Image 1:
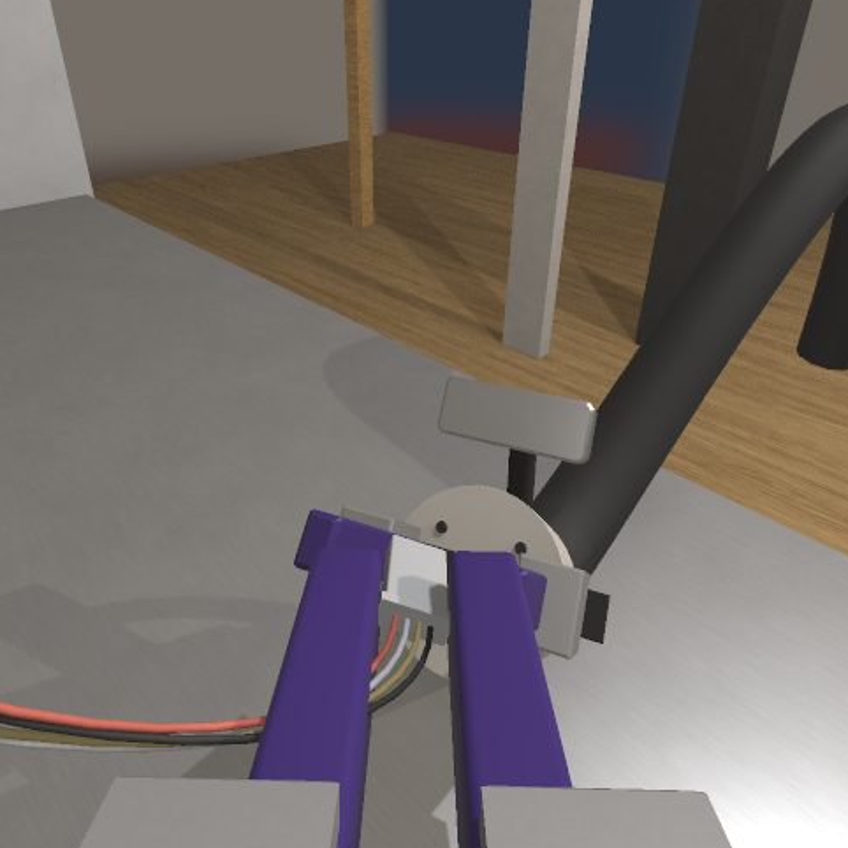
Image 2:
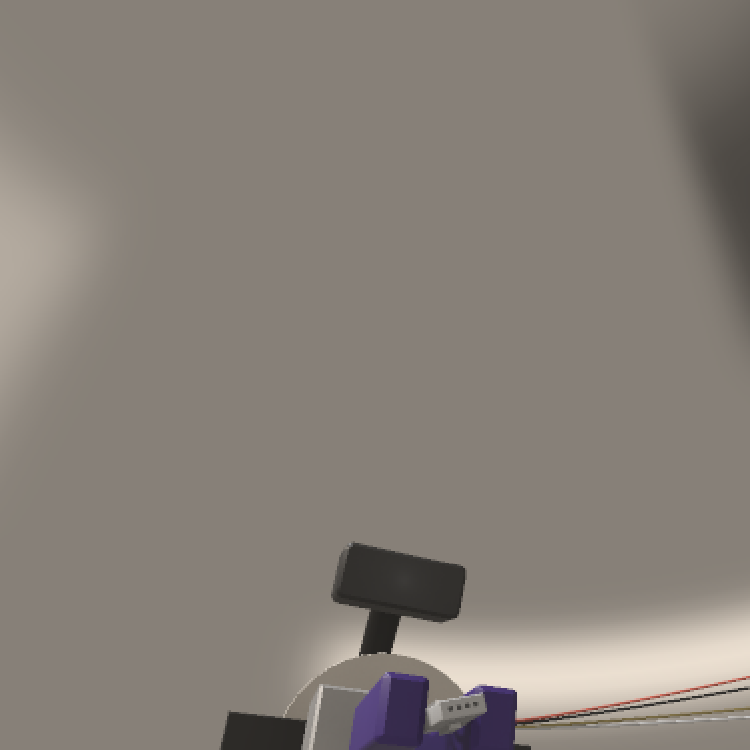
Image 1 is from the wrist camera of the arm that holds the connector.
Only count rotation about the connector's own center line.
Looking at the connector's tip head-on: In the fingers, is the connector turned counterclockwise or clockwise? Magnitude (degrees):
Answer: 18° counterclockwise
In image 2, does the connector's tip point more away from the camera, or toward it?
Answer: Toward
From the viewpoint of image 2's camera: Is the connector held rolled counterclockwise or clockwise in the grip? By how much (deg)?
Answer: 18° counterclockwise
